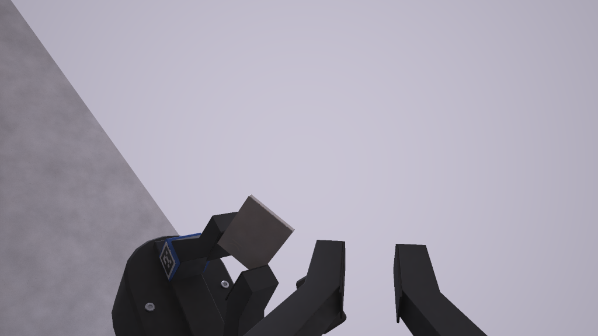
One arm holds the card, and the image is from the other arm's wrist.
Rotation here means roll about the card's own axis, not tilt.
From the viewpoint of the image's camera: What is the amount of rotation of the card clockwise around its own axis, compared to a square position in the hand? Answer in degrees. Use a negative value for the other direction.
-29
